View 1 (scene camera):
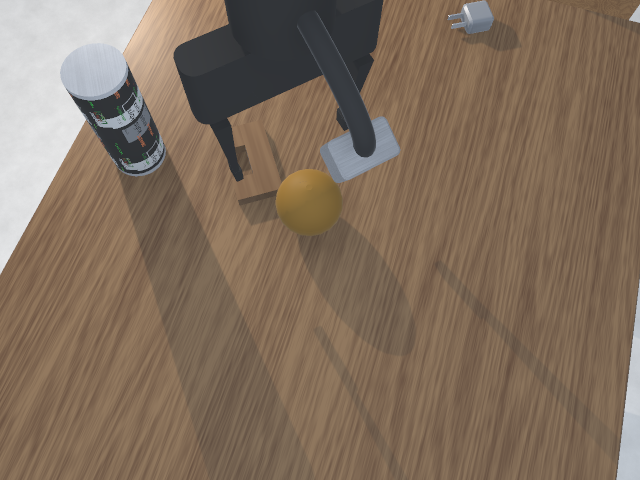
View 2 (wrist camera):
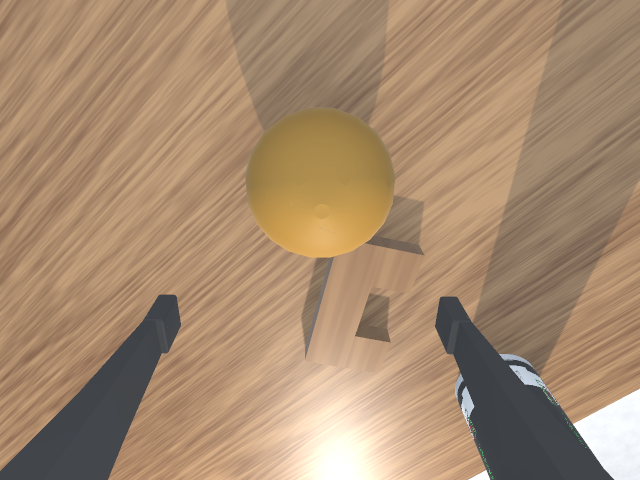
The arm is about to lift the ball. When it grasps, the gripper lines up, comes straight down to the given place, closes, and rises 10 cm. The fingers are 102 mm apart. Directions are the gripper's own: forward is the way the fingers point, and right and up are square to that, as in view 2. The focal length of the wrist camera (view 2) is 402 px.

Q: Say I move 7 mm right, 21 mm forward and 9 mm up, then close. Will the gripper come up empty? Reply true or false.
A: true

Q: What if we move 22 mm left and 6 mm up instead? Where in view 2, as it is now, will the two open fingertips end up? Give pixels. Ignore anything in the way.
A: (119, 297) and (382, 299)

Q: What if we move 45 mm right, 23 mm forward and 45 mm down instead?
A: (295, 359) and (499, 360)
